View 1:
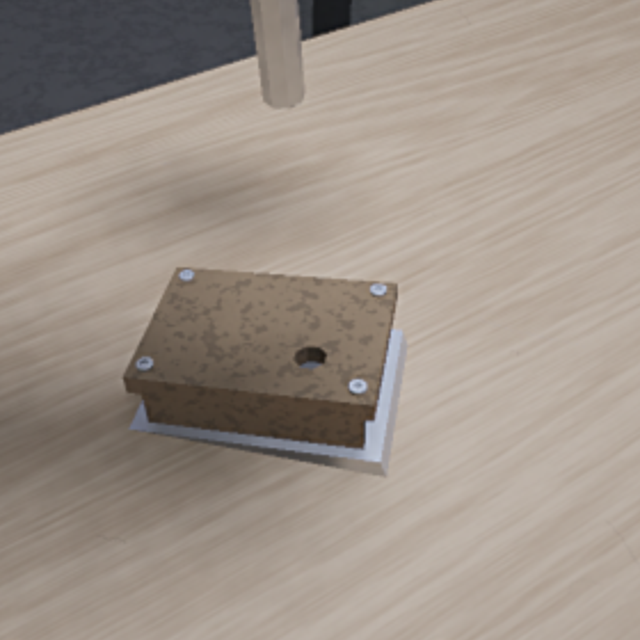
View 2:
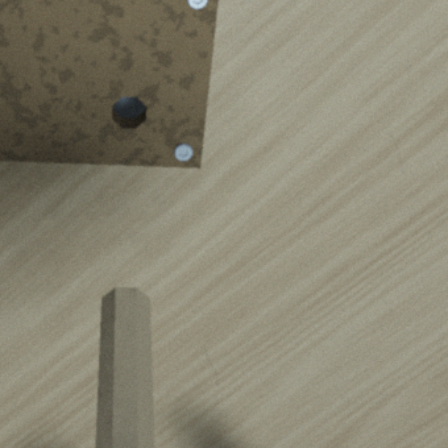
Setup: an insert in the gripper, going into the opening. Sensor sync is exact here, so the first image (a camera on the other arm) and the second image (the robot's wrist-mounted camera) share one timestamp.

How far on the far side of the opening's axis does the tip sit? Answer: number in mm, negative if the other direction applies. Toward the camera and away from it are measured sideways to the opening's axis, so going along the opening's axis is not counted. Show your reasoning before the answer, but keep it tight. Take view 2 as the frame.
View 2: tip at (125, 303), opening at (129, 112)
View 1: tip at (284, 99), opening at (310, 357)
Let g be the gap along the axis, d the offset away from view 2's camera, and s the offset to the right in view 2
s ≈ -1.2 mm
In view 2 it looks 36.1 mm out along the axis: 0.41 g + 0.91 d + 0.01 s = 36.1
In view 1 it looks 60.2 mm out along the axis: 0.72 g - 0.68 d - 0.13 s = 60.2
Solving: g = 84.8 mm, d = 1.5 mm
Answer: 1.5
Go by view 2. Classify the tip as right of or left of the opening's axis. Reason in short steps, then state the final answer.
Tip at (125, 303), opening at (129, 112)
Gap along the axis ≈ 84.7 mm
Pushed straight in, it lands at (125, 117)
Its miss has a component of 4.1 px left
Scale that way ≈ 3.59 px/mm
Offset = 4.1 / 3.59 = 1.1 mm
Answer: left
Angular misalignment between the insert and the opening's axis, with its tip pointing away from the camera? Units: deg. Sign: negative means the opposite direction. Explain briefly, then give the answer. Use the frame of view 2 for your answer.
If it were straight, the insert would be seen about 38° from end-on
It's seen about 42° from end-on
Its rear end leans 42 - 38 = 4° away from the camera, so its tip points toward the camera
Answer: -4
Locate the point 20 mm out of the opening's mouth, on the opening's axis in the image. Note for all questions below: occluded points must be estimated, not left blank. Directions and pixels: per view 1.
(306, 306)
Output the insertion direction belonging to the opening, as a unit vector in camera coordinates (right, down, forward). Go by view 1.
[0.12, 0.75, 0.65]
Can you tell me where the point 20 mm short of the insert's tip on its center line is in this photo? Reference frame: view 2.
(125, 379)
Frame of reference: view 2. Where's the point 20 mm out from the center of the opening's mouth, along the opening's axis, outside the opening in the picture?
(129, 145)
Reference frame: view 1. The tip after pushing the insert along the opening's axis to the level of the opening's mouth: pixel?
(305, 360)
